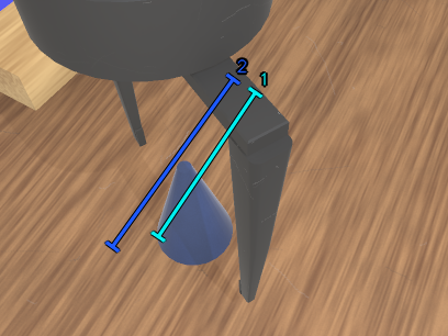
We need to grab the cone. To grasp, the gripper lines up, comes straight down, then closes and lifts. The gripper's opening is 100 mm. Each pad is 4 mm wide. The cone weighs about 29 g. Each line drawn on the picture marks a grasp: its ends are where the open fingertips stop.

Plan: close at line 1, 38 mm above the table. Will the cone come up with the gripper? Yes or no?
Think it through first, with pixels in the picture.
Open fingertips: [158, 236] and [255, 92]
Way in: clear.
The fingers overlap it by 22 mm from their tips.
Width at the pads: 18 mm
Once gripped, the pads press on it about 15° from head-on.
Weight: about 29 g
Center of mass: [192, 214], 0 mm horizontally from the middle of where it's gripped
The pads can hold that.
Answer: Yes
